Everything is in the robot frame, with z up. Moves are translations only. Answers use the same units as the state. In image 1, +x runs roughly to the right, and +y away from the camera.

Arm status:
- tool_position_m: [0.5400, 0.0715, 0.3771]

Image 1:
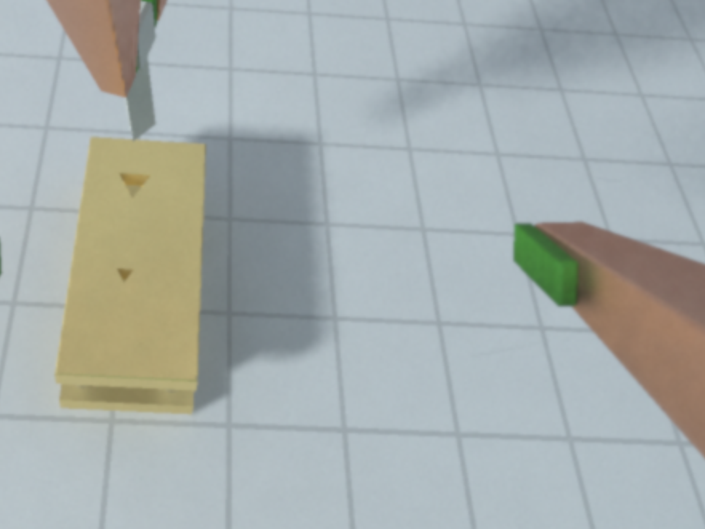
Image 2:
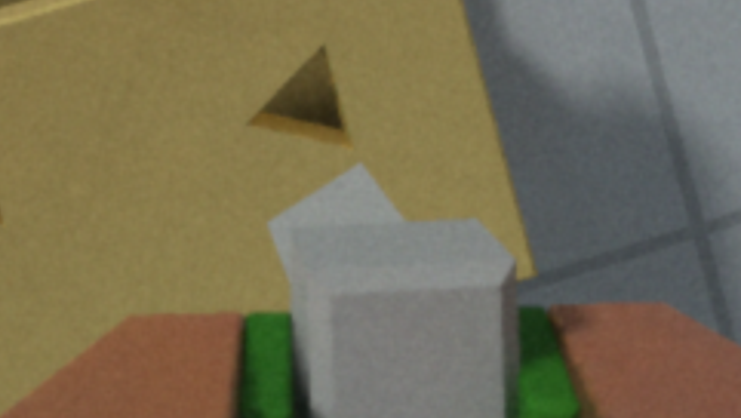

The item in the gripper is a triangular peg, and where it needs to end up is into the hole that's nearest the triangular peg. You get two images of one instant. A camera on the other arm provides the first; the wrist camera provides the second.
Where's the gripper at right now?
[0.5400, 0.0715, 0.3771]
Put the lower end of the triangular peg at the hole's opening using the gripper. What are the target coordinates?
[0.5389, 0.0731, 0.3495]
